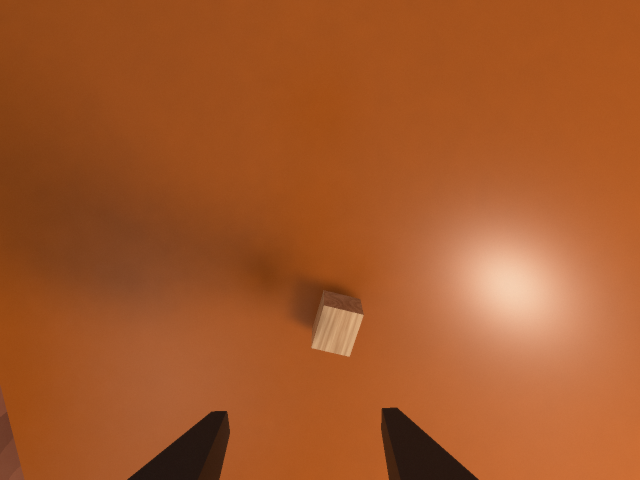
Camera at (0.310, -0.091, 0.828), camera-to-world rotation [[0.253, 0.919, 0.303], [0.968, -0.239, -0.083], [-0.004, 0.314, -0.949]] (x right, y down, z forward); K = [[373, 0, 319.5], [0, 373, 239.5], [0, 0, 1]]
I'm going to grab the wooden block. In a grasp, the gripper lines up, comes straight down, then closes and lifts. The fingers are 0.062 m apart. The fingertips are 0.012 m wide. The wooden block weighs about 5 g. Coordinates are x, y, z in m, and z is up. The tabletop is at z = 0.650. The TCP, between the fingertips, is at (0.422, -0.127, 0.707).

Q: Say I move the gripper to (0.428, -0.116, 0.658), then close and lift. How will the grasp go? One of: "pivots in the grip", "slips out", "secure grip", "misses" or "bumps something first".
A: slips out

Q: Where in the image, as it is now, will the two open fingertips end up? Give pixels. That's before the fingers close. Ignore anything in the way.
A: (273, 355) and (389, 352)
